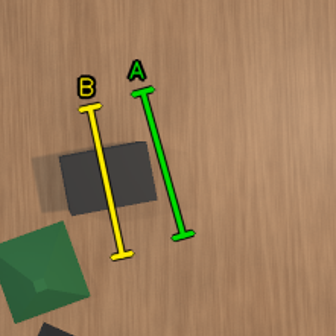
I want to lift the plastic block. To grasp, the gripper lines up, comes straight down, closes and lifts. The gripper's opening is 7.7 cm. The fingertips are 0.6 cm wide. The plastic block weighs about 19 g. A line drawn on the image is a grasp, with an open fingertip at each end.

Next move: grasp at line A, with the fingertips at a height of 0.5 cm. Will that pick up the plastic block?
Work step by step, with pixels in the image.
Open fingertips: (142, 91) and (183, 235)
Way in: clear.
Between the pads: nothing. They close 0.5 cm to the side of it.
Answer: No
